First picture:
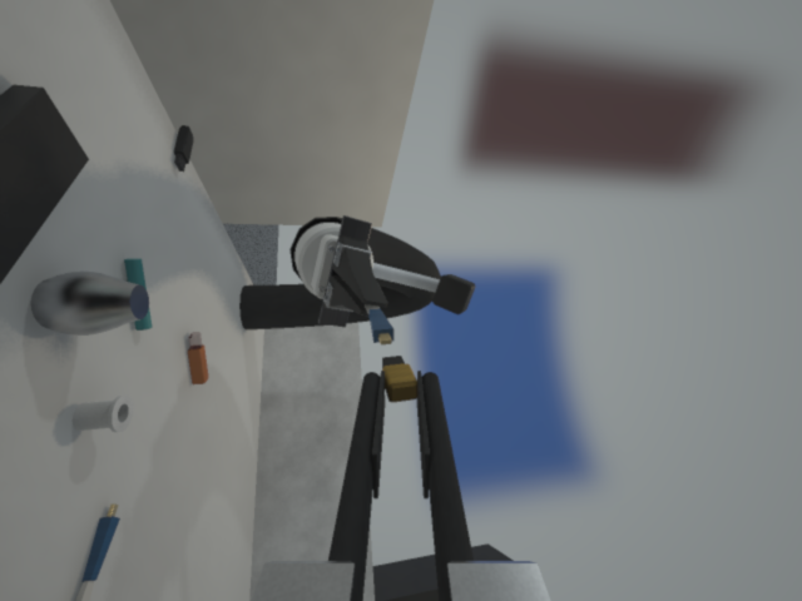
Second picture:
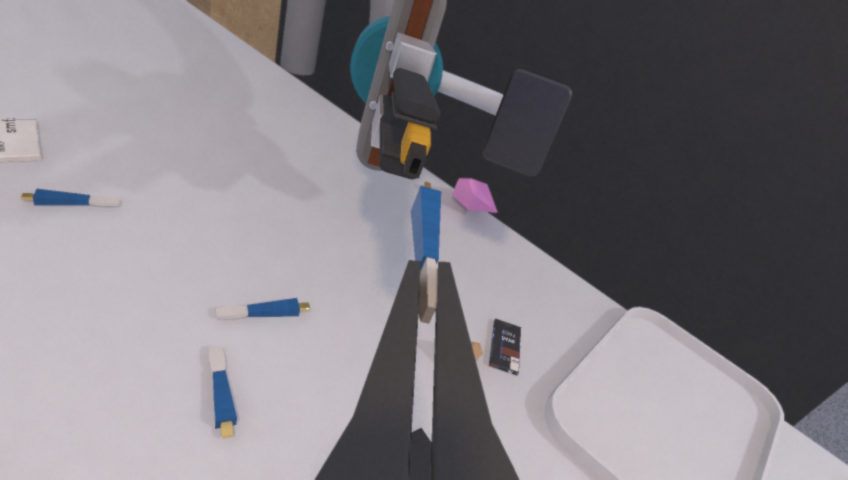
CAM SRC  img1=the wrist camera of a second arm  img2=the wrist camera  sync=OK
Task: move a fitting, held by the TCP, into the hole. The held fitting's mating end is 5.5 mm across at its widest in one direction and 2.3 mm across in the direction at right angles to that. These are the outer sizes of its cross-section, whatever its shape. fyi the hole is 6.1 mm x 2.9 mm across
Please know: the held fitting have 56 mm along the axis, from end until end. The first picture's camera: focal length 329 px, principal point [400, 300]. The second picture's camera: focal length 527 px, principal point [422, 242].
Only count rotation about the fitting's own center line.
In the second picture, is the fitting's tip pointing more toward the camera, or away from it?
away

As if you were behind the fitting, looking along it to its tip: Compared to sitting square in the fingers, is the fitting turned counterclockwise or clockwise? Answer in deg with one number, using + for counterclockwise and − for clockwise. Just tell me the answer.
-16.9

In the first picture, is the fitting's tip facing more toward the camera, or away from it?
toward
